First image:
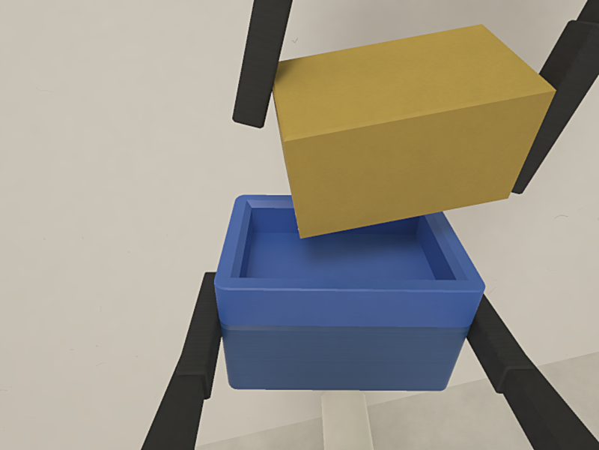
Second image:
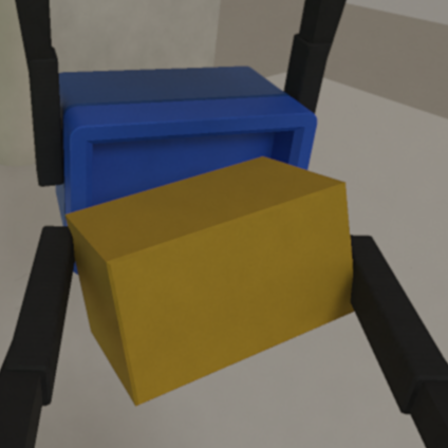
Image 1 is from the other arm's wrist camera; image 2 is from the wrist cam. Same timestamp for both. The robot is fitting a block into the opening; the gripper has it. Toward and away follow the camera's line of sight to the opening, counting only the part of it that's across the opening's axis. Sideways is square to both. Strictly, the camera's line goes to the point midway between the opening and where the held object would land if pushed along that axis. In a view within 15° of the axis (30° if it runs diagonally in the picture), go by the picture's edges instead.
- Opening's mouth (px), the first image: (342, 234)
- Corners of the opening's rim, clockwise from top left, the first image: (251, 202), (422, 205), (458, 275), (238, 272)
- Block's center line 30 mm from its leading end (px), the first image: (395, 80)
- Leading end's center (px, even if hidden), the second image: (178, 239)
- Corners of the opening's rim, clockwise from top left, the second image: (93, 147), (297, 133), (278, 236), (92, 258)
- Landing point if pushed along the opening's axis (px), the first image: (377, 234)
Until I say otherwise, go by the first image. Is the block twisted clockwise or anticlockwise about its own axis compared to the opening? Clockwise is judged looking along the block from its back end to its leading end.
Anticlockwise
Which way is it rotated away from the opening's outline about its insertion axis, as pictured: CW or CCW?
CCW
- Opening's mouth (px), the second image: (194, 196)
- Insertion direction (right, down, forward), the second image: [-0.25, -0.44, 0.86]
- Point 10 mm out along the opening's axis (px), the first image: (345, 206)
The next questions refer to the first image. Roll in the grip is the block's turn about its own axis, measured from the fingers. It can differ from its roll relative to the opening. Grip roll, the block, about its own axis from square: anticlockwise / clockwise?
Anticlockwise
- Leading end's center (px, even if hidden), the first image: (386, 179)
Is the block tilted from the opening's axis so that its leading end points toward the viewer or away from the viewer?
Away
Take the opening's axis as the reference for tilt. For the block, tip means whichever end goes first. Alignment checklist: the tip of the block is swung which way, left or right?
right
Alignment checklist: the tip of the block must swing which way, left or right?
left
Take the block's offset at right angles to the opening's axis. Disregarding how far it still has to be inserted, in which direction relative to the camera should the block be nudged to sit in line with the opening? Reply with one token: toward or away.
toward
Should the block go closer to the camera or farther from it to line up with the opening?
Closer
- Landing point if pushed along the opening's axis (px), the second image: (158, 201)
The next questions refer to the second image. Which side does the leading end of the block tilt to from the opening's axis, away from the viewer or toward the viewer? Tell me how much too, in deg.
Away, 10°
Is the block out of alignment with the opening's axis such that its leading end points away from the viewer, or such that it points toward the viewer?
Away
